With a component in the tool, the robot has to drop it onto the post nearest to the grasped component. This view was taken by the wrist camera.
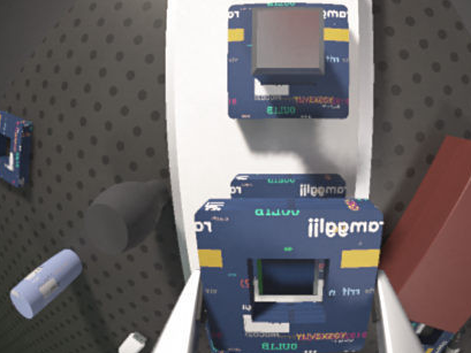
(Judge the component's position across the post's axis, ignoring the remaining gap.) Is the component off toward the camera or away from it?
toward
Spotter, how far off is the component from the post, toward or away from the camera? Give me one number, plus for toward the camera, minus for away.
+4.2 mm
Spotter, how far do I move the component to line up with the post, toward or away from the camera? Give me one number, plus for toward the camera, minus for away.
-4.2 mm
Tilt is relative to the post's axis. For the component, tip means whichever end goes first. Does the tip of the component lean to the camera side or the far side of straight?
It leans to the far side, by 1.7°.
